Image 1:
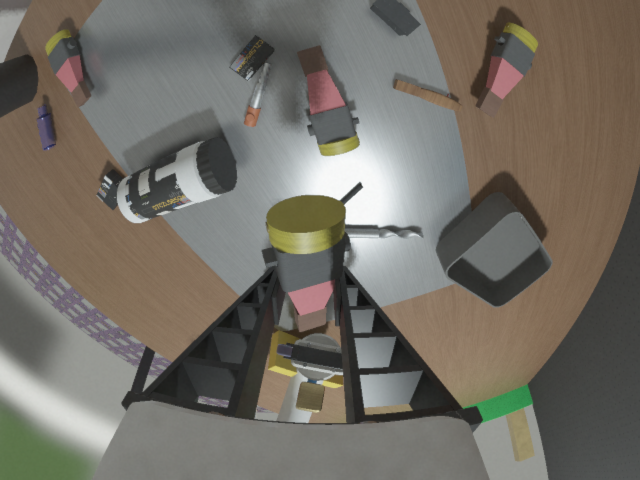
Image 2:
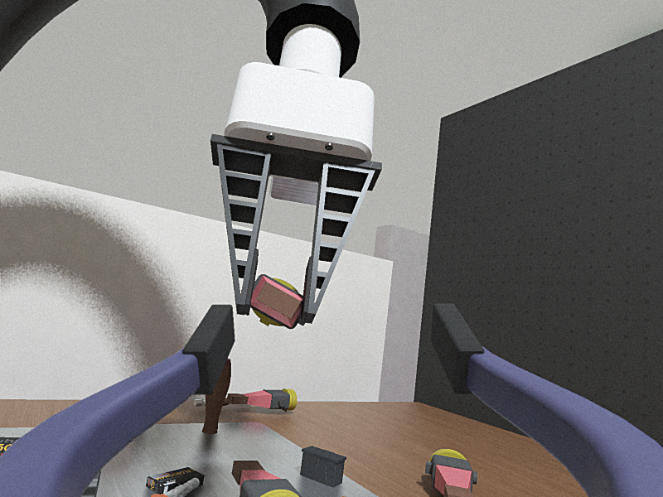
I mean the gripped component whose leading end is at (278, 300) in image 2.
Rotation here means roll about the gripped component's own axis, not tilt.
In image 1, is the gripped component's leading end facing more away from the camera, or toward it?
Away
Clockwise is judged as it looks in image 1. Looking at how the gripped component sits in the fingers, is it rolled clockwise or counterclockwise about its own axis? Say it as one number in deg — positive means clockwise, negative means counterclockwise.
-22
